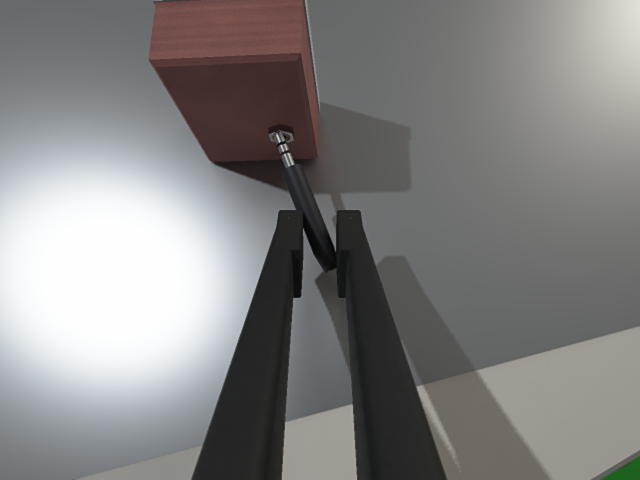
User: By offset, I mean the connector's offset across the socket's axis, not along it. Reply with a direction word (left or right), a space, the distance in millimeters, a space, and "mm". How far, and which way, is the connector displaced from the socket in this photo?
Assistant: left 2 mm
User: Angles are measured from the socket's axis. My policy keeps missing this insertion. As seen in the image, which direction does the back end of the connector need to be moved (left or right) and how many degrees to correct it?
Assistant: Left, 22 degrees
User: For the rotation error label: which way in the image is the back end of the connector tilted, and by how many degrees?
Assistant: Right, 22°
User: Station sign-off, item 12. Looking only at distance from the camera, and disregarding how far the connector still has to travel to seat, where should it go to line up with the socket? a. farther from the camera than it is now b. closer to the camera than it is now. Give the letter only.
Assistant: a
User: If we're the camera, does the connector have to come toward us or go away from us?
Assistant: away from us
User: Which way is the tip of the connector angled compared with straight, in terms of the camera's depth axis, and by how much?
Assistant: Toward the camera, 8°
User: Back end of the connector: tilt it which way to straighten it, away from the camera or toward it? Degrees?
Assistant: Toward the camera, 8°
